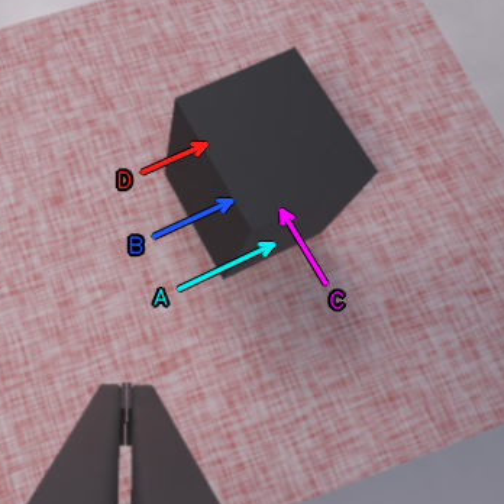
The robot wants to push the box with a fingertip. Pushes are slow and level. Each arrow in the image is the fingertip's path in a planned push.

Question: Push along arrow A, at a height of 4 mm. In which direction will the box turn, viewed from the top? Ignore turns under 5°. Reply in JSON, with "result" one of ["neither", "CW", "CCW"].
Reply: {"result": "CCW"}

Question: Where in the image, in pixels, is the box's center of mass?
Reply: [256, 172]

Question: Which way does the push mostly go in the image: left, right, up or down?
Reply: right

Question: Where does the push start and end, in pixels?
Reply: From [179, 288] to [272, 244]
